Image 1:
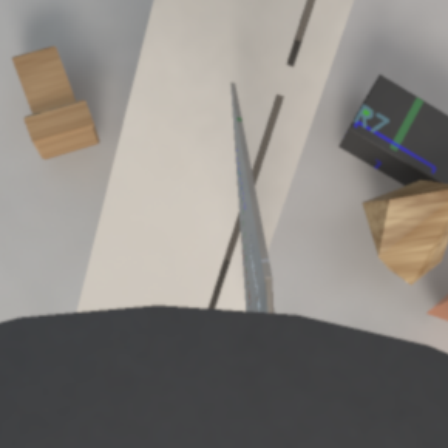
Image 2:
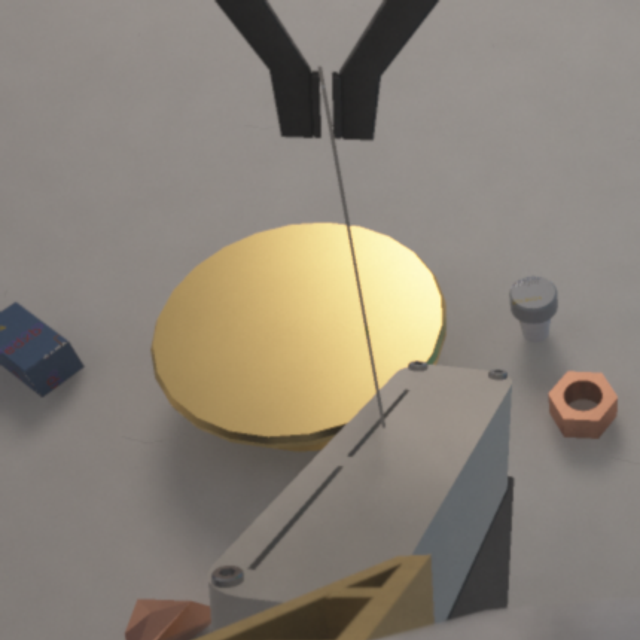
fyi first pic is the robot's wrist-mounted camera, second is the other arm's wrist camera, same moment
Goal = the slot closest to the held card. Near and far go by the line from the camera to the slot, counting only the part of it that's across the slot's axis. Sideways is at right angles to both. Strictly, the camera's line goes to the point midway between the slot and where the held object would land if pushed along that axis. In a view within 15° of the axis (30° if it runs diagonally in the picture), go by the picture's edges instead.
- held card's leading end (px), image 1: (241, 210)
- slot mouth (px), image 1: (242, 212)
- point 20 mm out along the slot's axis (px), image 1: (231, 245)
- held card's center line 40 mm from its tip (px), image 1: (253, 298)
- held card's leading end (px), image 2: (378, 397)
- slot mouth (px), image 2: (381, 420)
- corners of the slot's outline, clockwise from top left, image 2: (404, 390), (409, 390), (353, 455), (347, 455)
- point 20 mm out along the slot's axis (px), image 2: (380, 352)
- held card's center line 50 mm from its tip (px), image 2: (346, 214)
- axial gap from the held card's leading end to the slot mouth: 0.008 m
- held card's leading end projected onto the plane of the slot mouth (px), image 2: (379, 424)
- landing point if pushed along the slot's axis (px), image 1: (245, 198)

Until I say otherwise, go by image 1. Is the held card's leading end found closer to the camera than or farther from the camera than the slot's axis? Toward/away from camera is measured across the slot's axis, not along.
closer

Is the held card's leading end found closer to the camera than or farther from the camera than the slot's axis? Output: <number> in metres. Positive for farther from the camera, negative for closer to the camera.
-0.003

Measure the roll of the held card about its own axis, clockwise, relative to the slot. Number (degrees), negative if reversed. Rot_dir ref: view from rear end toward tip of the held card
-20.1

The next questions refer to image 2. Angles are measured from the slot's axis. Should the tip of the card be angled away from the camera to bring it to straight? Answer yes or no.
yes

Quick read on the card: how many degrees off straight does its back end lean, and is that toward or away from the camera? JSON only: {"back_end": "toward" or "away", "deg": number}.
{"back_end": "away", "deg": 2.8}
